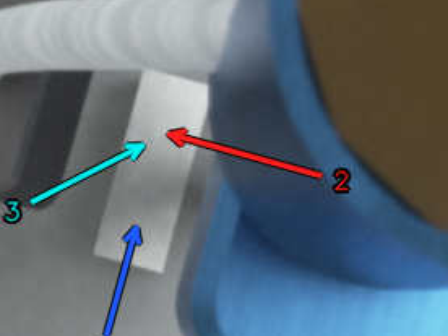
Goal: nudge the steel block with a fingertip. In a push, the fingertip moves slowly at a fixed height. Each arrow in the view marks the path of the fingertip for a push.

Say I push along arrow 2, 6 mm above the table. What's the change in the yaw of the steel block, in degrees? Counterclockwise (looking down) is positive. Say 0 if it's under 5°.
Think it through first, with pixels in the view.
The push goes from (319, 175) to (170, 134).
In the view, it goes mostly left.
The center of mass is at (151, 173).
The push's line passes above the center of mass.
Pushing left, above the center of mass, turns it counterclockwise.
Answer: 24
